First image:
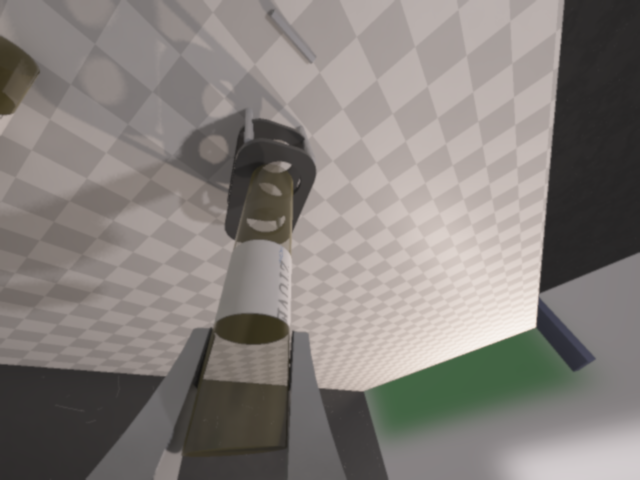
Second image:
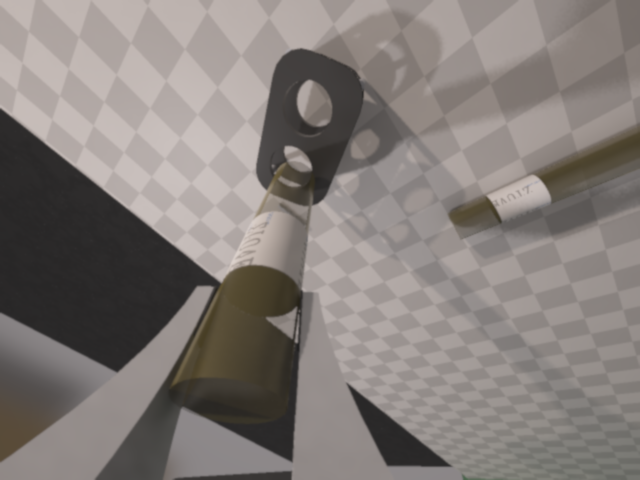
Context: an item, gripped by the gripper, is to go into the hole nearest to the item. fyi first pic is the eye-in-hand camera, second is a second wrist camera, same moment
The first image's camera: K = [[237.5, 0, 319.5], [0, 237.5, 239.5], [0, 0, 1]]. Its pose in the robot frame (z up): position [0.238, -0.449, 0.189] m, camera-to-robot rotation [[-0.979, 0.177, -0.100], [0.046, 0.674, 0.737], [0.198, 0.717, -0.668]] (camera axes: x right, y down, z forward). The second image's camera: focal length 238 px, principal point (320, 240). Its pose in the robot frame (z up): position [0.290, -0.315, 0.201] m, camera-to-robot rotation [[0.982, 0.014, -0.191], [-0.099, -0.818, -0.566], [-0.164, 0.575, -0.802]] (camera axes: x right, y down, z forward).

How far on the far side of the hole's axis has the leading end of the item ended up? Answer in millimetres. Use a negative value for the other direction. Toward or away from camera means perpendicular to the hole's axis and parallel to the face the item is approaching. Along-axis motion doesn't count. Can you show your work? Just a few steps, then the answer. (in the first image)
The first image: tip at (272, 182), hole at (279, 181)
The second image: tip at (295, 180), hole at (290, 168)
Let g be the gap along the axis, d the offset away from the first image's camera, and s the offset to the right in the first image
s ≈ -4.6 mm
In the first image it looks -0.2 mm out along the axis: 0.54 g + 0.84 d + 0.02 s = -0.2
In the second image it looks 3.5 mm out along the axis: 0.42 g - 0.67 d + 0.61 s = 3.5
Solving: g = 7.3 mm, d = -4.8 mm
Answer: -4.8
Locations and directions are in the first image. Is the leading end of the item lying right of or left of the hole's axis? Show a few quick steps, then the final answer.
Tip at (272, 182), hole at (279, 181)
Gap along the axis ≈ 7.2 mm
Pushed straight in, it lands at (271, 176)
Its miss has a component of 7.3 px left
Scale that way ≈ 1.59 px/mm
Offset = 7.3 / 1.59 = 4.6 mm
Answer: left
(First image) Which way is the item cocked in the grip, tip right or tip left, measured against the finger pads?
left
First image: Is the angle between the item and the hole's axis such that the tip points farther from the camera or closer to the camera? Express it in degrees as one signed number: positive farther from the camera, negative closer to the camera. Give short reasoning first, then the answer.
Tip at (272, 182)
50 mm back along its center line: (264, 241)
If it were straight, that would be at (279, 242)
The difference has a component of 1.6 px closer to the camera
At about 1.49 px/mm, that's 1.6 / 1.49 = 1.1 mm
Its back end leans asin(1.1 / 50) = 1° that way, so its tip points farther from the camera
Answer: 1
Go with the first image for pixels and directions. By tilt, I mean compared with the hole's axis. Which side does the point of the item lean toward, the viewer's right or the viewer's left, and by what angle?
The viewer's right, 8°
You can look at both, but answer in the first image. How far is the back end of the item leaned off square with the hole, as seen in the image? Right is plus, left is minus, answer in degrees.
-8°
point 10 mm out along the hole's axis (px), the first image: (281, 190)
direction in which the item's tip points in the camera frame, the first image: [-0.07, -0.71, 0.70]
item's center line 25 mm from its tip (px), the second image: (289, 198)
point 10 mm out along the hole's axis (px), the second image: (286, 174)
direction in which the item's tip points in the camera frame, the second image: [0.03, -0.60, 0.80]
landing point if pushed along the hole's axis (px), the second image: (297, 176)
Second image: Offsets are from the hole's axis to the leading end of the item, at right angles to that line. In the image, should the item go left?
Yes
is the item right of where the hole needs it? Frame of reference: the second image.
yes
